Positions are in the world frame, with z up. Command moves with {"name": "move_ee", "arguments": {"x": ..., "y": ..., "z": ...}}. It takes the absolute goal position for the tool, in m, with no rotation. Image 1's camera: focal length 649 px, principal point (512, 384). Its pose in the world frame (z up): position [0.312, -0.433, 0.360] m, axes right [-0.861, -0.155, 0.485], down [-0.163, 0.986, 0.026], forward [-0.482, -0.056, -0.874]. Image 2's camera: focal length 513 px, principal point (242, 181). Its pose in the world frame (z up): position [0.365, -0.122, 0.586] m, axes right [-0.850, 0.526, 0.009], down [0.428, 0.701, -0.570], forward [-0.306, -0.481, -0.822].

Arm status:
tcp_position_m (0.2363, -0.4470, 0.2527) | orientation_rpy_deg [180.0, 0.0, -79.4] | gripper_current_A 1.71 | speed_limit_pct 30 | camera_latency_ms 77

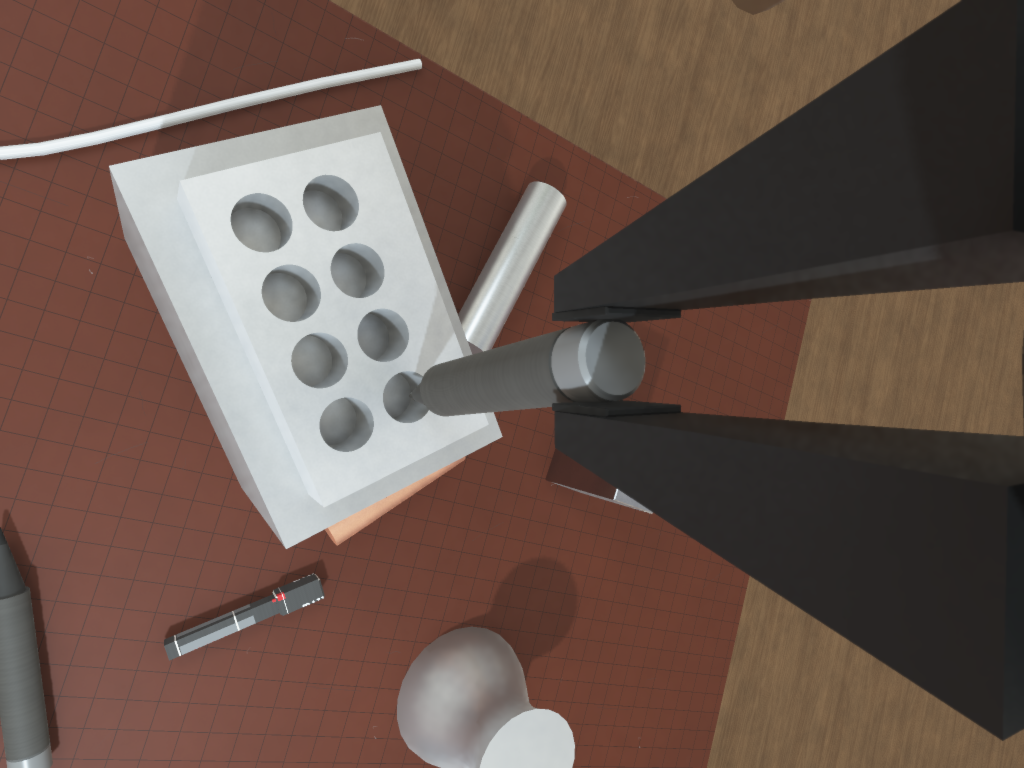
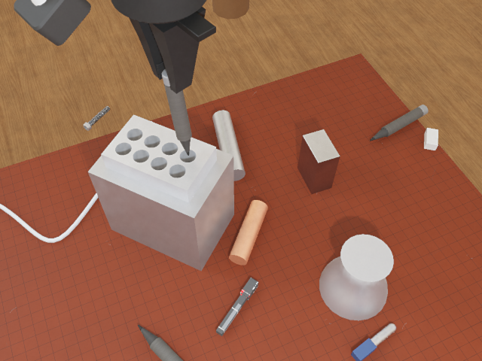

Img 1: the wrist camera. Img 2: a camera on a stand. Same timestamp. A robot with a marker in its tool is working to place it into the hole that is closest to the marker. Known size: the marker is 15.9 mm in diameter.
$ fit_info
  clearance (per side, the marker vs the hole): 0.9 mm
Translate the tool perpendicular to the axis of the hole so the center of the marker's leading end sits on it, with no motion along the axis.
{"name": "move_ee", "arguments": {"x": 0.2373, "y": -0.4464, "z": 0.2527}}
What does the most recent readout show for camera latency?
77 ms
